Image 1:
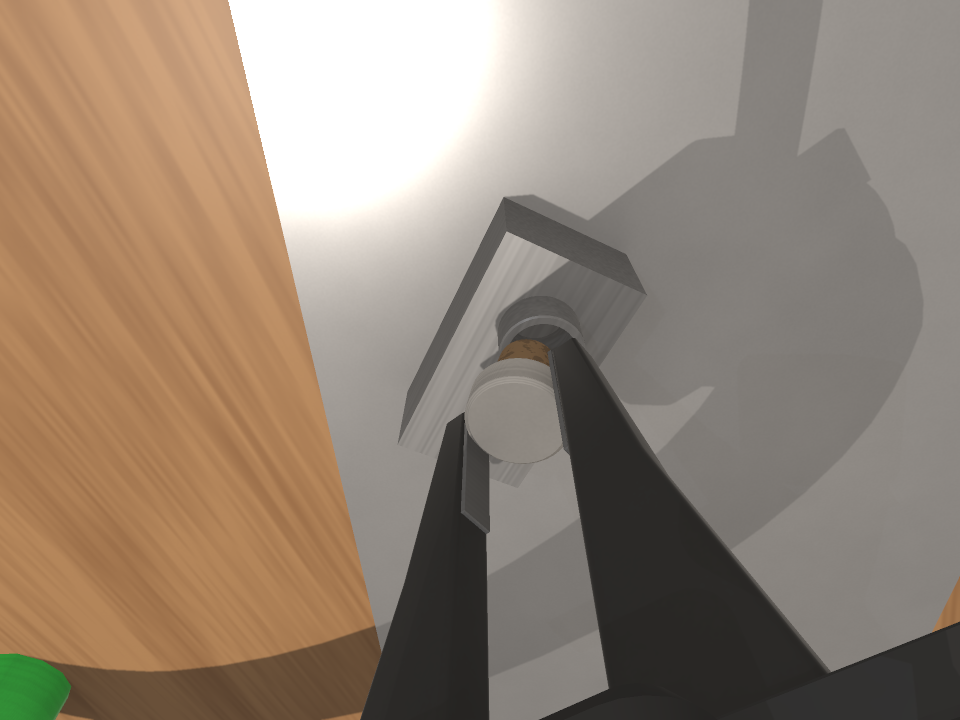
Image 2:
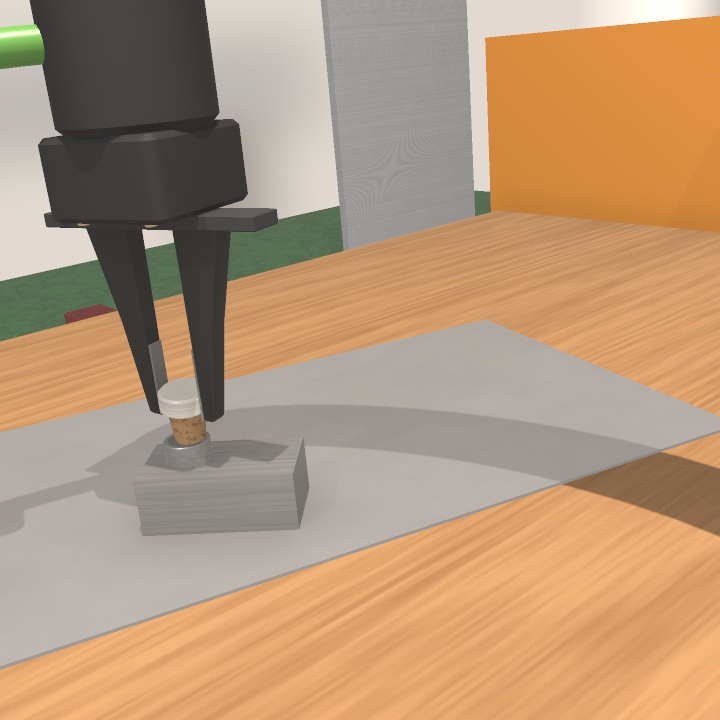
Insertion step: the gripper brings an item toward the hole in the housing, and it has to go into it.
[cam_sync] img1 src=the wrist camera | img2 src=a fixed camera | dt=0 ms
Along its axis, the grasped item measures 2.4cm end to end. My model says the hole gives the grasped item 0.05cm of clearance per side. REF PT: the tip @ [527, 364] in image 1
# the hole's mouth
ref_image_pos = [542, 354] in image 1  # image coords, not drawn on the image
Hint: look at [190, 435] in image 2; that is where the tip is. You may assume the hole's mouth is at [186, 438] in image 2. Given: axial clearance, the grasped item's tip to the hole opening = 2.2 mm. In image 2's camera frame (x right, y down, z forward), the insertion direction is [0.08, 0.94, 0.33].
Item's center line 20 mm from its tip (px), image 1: [518, 413]
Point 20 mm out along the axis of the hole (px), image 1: [549, 404]
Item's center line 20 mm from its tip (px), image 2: [184, 396]
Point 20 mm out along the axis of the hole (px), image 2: [179, 396]
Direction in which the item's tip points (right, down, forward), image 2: [0.04, 0.88, 0.47]
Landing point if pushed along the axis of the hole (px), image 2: [191, 440]
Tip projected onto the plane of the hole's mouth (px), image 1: [527, 359]
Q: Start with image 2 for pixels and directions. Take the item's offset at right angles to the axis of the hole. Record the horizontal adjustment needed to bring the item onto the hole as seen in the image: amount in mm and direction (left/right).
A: 1.9 mm left
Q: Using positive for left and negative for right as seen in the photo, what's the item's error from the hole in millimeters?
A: -1.9 mm
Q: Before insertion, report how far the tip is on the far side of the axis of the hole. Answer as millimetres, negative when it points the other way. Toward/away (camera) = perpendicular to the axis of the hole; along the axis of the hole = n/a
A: -3.3
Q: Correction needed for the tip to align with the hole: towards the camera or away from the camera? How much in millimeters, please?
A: Away, 3.3 mm
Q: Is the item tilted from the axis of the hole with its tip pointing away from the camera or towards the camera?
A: Away
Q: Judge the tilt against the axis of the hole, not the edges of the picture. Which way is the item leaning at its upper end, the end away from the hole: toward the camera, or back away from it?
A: Toward the camera
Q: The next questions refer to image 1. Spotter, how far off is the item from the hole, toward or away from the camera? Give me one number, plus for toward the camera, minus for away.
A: -0.8 mm
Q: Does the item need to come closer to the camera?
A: Yes.
